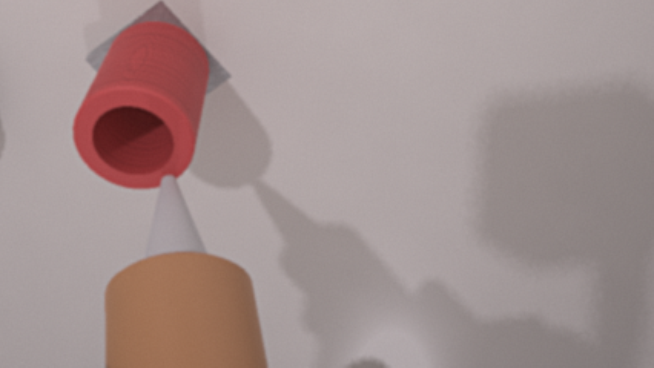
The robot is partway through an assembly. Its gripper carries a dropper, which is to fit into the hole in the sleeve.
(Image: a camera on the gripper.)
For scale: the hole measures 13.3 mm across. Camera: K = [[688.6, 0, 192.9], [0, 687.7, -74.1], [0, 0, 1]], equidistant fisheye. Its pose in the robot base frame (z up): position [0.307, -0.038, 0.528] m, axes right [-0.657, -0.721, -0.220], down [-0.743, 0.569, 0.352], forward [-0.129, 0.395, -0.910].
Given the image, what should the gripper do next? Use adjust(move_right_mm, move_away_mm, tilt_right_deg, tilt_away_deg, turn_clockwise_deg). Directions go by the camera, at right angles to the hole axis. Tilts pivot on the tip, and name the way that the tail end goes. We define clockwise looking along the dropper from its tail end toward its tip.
adjust(-7.3, -5.2, -14, -8, 0)

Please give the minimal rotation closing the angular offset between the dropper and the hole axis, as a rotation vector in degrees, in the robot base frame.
[-1, 16, 2]

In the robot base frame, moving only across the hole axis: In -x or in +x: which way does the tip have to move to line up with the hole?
+x

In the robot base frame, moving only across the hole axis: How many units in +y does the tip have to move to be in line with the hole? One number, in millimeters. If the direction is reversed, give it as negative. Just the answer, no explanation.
-0.2

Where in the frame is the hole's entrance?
(132, 141)

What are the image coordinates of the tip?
(168, 180)

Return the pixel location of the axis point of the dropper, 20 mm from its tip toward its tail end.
(177, 281)

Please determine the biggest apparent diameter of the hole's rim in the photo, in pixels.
84

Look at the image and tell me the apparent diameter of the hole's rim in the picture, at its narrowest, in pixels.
67

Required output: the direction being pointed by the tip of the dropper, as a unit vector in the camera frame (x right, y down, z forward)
[-0.09, -0.44, 0.89]

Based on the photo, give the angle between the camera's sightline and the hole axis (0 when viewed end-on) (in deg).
35

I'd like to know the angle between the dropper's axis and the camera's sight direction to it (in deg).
48

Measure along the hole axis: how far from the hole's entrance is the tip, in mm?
0.5 mm

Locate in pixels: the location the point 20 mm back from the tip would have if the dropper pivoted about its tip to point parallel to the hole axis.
(149, 262)

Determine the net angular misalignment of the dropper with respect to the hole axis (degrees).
16
